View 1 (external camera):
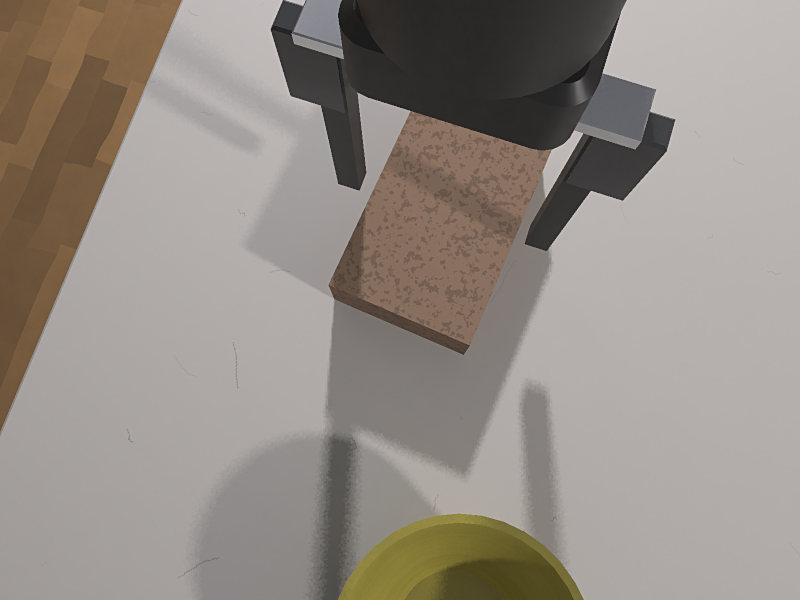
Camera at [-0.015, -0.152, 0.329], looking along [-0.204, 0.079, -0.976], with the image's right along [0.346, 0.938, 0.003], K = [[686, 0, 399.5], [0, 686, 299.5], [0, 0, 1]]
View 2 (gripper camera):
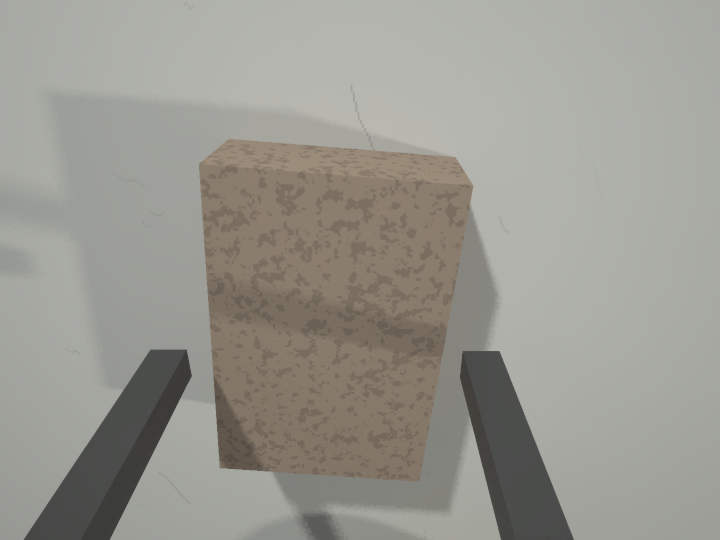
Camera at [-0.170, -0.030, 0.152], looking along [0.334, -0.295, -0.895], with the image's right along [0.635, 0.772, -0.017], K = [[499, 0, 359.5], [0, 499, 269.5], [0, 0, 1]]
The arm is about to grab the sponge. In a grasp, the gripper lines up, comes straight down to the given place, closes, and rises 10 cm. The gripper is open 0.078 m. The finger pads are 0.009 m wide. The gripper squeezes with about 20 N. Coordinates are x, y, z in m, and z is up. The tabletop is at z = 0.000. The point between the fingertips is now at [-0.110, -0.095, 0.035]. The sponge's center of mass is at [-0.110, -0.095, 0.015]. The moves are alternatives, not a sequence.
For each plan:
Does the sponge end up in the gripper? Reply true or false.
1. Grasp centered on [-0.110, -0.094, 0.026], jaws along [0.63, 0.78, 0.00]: true
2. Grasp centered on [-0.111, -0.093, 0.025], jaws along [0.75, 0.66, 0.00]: true
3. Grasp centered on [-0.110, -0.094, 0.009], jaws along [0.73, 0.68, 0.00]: true
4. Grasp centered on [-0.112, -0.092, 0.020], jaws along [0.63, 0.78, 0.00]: true
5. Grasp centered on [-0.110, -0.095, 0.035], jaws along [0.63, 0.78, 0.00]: false
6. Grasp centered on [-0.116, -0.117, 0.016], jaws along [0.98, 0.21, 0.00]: false
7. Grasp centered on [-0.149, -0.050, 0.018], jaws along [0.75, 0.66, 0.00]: false
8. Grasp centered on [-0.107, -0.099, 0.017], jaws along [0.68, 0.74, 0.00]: true
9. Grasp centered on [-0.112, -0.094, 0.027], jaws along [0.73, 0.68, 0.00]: true
